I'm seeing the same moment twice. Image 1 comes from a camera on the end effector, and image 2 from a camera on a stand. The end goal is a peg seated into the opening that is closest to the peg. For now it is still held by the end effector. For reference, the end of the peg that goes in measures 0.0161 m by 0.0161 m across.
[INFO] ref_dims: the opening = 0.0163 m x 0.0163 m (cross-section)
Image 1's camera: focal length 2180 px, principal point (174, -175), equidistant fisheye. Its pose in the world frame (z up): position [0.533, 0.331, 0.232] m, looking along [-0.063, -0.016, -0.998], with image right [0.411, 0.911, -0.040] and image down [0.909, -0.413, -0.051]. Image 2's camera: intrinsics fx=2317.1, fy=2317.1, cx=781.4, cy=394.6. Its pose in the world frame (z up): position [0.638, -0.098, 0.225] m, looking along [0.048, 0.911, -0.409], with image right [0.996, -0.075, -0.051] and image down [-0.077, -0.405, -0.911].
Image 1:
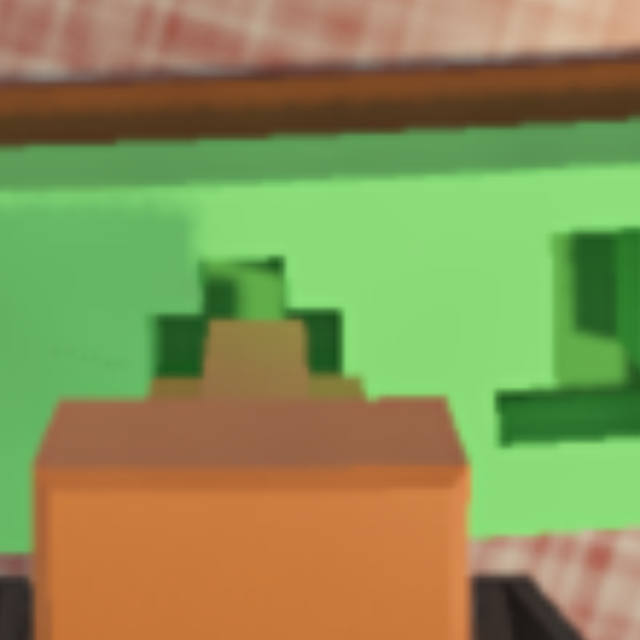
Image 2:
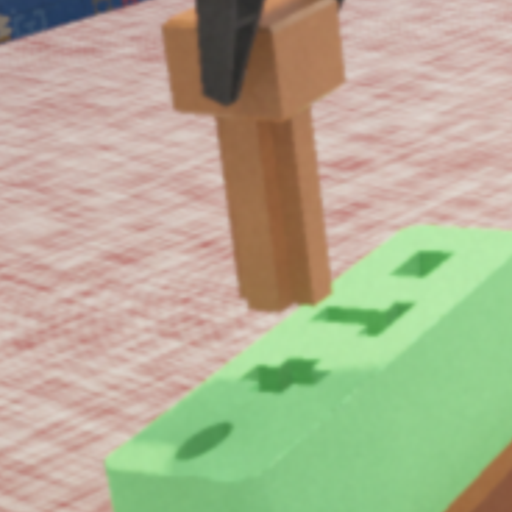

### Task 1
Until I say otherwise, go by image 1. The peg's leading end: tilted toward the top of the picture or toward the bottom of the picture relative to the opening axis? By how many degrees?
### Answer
up, 1 degree
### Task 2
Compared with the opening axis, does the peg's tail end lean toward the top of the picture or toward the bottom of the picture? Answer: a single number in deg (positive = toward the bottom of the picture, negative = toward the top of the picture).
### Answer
1
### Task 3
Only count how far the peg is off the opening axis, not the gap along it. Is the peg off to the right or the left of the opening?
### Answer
It's off to the right.
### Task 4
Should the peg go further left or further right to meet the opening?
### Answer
left
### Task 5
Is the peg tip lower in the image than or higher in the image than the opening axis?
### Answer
lower
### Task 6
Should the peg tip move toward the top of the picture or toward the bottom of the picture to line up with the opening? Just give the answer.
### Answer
up
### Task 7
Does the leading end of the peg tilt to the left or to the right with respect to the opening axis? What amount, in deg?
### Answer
0 degrees
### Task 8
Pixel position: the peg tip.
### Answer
(257, 421)
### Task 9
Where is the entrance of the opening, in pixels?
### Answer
(245, 354)
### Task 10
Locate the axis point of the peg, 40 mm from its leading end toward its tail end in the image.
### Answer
(253, 584)
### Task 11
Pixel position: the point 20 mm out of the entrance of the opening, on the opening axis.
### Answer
(243, 404)
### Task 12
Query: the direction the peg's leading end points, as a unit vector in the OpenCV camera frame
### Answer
[0.04, 0.03, 1.00]
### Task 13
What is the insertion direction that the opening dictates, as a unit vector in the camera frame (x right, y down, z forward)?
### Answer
[0.04, 0.05, 1.00]
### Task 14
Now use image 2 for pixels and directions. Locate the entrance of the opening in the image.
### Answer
(285, 375)
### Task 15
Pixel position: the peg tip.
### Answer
(286, 296)
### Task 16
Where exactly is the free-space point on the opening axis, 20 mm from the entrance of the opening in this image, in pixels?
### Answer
(270, 277)
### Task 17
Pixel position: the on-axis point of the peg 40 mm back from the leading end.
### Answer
(260, 92)
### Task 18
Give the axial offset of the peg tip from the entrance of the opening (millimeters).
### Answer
16.1 mm
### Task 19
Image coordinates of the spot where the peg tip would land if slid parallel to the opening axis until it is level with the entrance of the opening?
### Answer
(298, 374)
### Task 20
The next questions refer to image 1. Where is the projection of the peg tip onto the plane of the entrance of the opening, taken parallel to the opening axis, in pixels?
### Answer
(257, 379)
